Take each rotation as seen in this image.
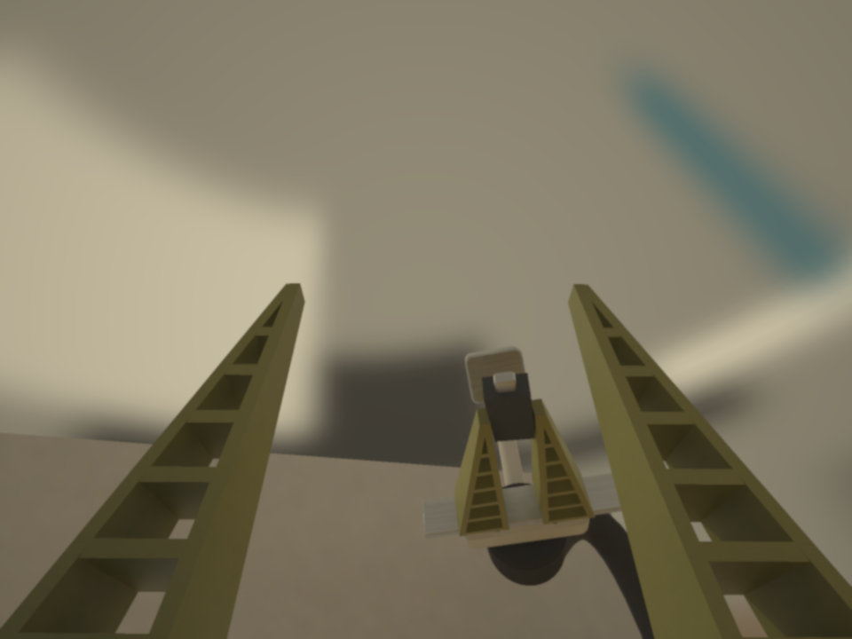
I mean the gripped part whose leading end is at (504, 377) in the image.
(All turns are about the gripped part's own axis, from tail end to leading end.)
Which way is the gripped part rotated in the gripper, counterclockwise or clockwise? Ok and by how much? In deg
6° clockwise
